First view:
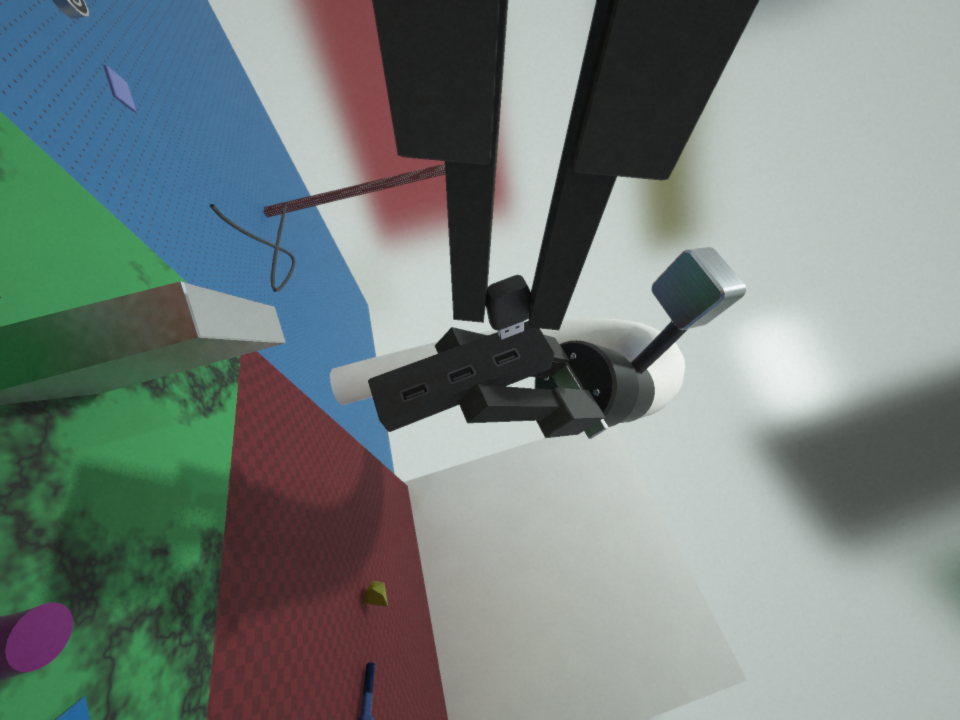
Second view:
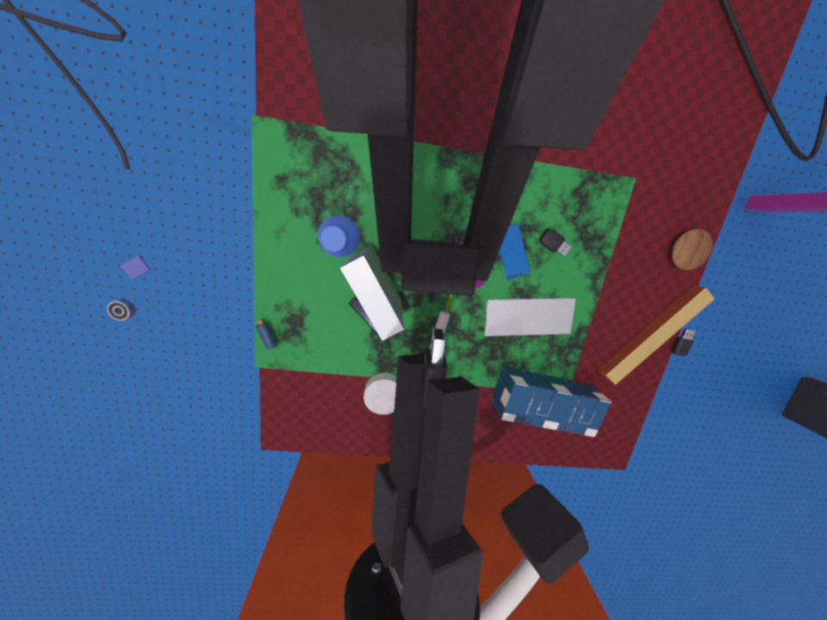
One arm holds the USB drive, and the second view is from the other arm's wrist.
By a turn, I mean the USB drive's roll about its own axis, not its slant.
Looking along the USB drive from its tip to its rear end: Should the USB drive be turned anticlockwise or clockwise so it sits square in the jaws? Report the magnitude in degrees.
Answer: anticlockwise, 26 deg

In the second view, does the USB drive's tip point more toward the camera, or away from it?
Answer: toward

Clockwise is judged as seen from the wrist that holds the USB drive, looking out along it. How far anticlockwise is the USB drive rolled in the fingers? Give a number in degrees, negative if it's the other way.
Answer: +26

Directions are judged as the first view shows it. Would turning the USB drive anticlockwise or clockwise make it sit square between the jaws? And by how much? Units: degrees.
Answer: clockwise, 26 deg
